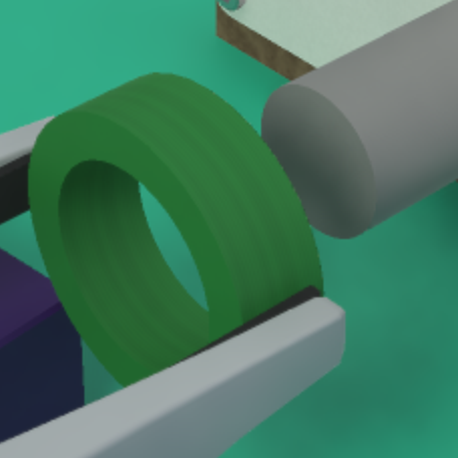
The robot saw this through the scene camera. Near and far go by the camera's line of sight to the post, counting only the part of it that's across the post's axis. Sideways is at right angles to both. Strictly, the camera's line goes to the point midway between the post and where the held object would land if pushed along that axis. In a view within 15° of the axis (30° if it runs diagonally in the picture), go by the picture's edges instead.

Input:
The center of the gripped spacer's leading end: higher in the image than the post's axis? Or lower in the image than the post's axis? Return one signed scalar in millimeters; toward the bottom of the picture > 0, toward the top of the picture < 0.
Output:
+0.7
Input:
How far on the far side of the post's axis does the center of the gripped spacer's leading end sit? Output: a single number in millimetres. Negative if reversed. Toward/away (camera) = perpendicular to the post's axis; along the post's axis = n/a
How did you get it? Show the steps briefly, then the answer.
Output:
Leading end at (211, 225), post at (317, 162)
Gap along the axis ≈ 18.0 mm
Pushed straight on, it lands at (325, 164)
Its miss has a component of 6.4 px nearer to the camera
Scale that way ≈ 4.76 px/mm
Offset = 6.4 / 4.76 = 1.3 mm
Answer: -1.3
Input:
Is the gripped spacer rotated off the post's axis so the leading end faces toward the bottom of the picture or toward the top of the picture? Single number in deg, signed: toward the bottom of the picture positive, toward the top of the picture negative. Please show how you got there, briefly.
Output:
Leading end at (211, 225)
10 mm back along its center line: (144, 262)
If it were straight, that would be at (144, 262)
The difference has a component of 0.0 px toward the bottom of the picture
At about 8.99 px/mm, that's 0.0 / 8.99 = 0.0 mm
Its rear end leans asin(0.0 / 10) = 0° that way
Answer: 0
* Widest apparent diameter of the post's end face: 167 px
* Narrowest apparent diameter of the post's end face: 94 px
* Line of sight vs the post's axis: 56 degrees
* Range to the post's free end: 25.7 cm
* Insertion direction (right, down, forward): [0.74, -0.35, 0.57]
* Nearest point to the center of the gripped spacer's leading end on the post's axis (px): (203, 223)
